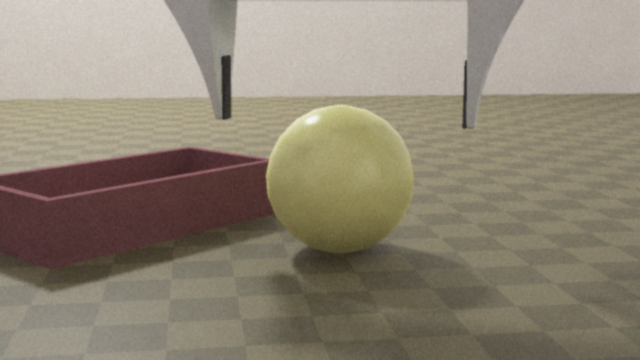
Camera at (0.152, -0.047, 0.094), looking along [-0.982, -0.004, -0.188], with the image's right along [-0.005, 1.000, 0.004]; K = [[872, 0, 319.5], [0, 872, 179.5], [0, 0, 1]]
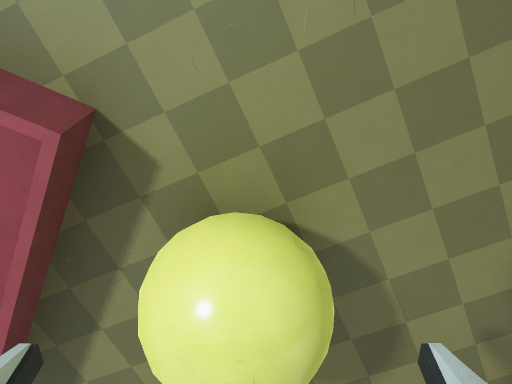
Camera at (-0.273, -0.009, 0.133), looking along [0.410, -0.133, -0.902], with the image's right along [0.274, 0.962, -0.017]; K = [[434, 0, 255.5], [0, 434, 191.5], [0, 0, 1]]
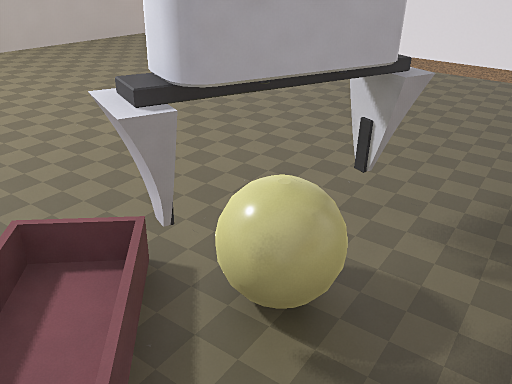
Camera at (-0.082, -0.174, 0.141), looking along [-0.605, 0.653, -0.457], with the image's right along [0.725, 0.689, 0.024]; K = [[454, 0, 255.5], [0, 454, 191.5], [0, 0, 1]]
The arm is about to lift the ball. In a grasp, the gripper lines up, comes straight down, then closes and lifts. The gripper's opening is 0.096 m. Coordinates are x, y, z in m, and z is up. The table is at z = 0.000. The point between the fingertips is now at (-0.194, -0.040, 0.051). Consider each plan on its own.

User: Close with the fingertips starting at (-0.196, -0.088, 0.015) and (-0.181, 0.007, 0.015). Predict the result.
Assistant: It's held firmly, and lifts cleanly.

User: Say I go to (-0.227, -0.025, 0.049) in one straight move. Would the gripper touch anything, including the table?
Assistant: No

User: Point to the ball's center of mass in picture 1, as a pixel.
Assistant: (340, 179)

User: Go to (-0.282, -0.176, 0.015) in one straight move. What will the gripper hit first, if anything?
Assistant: The ball

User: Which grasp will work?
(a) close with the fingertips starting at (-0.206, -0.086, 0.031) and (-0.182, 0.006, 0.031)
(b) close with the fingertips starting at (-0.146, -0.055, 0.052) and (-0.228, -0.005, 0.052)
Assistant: (a)

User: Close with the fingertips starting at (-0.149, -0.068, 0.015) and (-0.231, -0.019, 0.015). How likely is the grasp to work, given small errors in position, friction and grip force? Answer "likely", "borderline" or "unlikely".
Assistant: likely

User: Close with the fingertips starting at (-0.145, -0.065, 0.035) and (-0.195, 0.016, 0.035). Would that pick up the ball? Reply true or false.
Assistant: false

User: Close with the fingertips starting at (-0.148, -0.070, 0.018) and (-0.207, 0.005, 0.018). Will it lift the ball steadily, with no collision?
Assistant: Yes

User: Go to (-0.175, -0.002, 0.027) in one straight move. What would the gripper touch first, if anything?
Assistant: The ball
